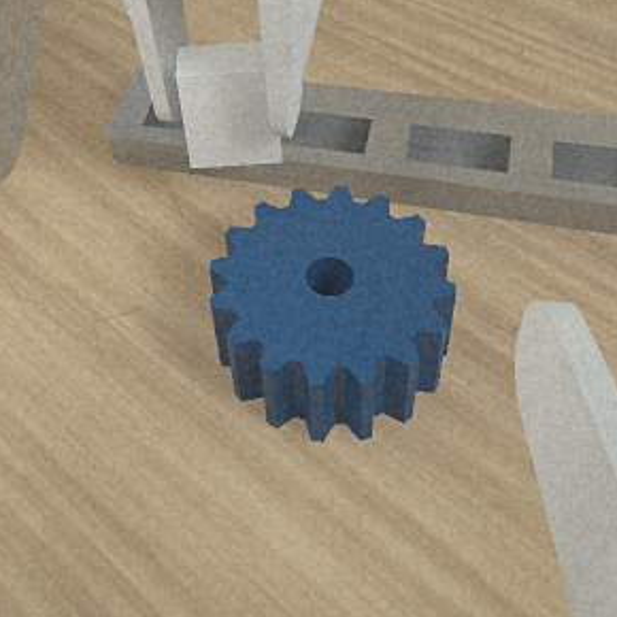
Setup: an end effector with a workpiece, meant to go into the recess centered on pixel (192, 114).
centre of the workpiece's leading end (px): x=236, y=150
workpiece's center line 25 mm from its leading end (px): x=226, y=64
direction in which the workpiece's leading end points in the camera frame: [0.11, 0.70, 0.70]
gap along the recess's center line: 7.6 mm
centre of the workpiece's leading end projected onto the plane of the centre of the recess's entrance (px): x=238, y=173
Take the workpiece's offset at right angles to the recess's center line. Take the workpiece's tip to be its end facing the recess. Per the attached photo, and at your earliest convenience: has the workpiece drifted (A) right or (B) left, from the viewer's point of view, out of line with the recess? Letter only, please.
A
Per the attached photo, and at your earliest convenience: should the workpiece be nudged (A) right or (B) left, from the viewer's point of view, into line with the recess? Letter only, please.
B
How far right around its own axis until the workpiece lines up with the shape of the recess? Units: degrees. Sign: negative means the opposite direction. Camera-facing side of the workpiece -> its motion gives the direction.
-16
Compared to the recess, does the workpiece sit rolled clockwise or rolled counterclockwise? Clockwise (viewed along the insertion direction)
counterclockwise
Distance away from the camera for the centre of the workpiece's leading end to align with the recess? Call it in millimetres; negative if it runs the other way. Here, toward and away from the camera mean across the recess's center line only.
+21.7
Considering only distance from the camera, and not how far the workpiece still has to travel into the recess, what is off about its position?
It is too close to the camera
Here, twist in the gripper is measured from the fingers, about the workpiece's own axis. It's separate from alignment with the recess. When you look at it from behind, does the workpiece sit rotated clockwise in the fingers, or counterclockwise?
counterclockwise
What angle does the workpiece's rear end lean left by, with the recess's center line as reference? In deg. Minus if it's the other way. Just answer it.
0
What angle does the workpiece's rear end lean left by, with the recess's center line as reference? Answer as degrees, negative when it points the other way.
0
